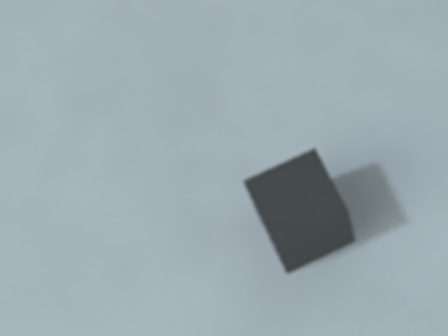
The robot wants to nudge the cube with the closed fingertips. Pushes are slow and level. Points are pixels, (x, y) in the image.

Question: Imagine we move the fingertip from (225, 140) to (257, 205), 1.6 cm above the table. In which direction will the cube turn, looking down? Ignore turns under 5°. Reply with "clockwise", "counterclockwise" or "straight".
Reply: counterclockwise
